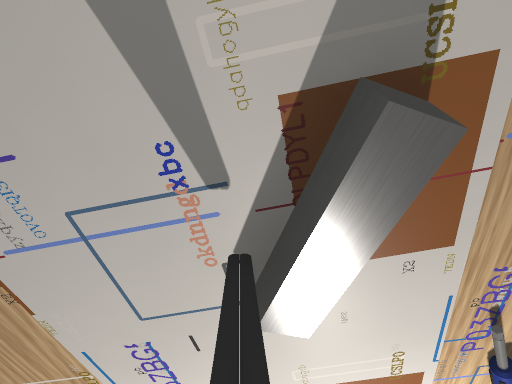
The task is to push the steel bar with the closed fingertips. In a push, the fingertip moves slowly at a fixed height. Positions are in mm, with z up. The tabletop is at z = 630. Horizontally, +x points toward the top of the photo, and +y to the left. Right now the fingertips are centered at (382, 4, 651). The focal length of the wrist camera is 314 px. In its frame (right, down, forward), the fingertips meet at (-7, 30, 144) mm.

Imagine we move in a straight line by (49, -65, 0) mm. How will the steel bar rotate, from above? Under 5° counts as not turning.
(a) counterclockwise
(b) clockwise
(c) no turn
b
